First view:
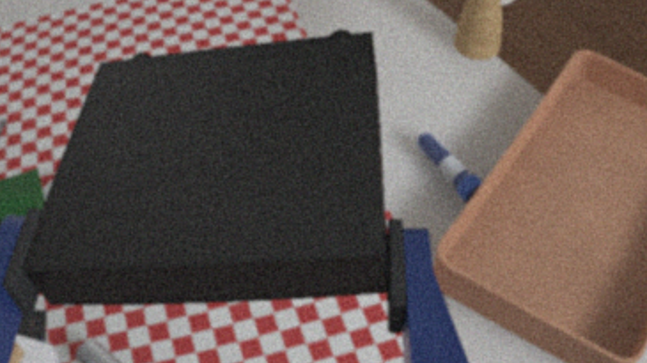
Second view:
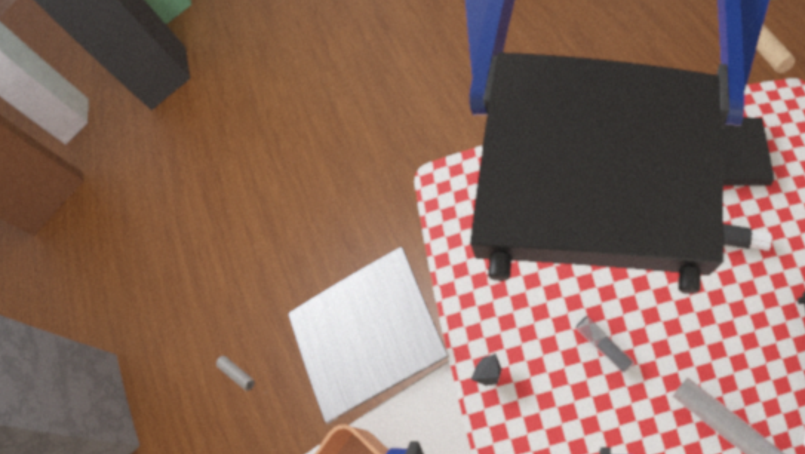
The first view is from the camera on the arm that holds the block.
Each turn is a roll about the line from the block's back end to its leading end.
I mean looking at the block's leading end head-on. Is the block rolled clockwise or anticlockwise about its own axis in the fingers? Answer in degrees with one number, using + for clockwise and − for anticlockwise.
7
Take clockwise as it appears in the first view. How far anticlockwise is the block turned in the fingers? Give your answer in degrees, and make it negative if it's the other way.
7
